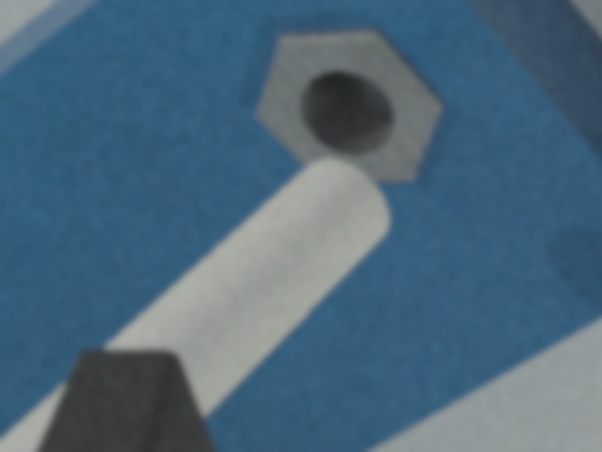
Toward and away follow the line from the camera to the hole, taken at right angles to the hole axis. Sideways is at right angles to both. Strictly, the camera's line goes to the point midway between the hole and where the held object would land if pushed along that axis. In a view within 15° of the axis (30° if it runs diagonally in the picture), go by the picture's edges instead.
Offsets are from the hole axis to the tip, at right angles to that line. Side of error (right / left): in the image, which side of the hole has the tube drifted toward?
Right
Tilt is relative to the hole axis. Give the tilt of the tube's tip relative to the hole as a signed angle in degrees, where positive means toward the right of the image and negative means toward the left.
+15°
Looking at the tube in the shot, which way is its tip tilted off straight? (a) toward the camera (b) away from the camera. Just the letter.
a
